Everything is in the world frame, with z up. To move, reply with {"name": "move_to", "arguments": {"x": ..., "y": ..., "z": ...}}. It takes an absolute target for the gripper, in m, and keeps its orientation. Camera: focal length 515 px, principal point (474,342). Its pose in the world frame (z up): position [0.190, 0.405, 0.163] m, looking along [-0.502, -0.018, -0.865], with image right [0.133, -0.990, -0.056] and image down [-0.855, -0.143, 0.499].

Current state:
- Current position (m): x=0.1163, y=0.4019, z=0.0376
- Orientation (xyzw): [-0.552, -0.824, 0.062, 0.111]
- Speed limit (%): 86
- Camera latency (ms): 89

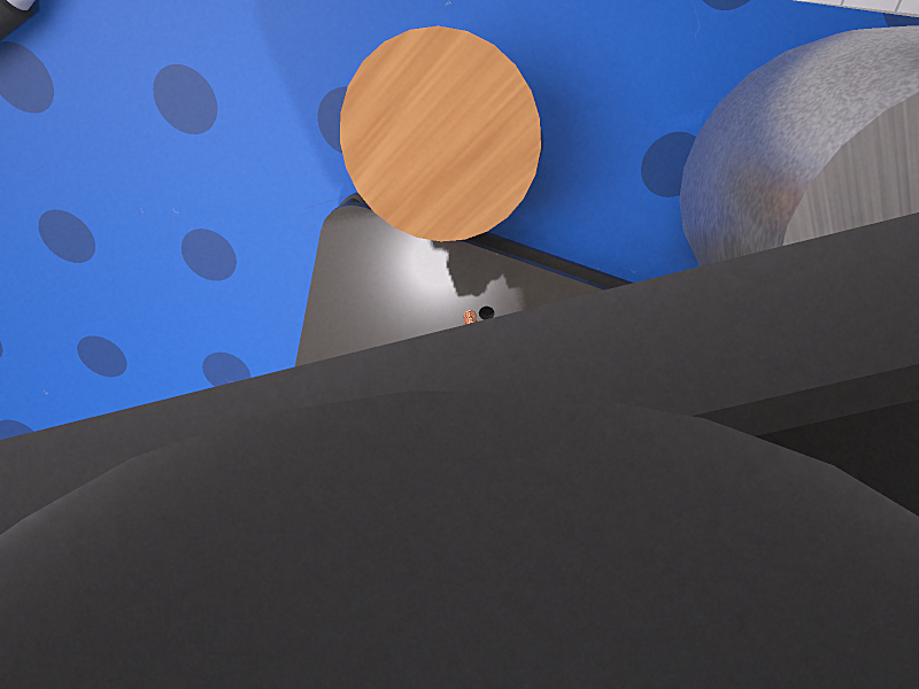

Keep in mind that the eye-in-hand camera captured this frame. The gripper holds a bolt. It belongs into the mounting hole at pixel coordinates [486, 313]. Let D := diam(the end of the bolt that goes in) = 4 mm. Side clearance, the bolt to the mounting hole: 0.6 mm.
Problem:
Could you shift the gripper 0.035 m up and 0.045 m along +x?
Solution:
{"name": "move_to", "arguments": {"x": 0.1613, "y": 0.4019, "z": 0.0726}}
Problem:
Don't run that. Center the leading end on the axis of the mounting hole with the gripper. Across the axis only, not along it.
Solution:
{"name": "move_to", "arguments": {"x": 0.1129, "y": 0.3965, "z": 0.0376}}
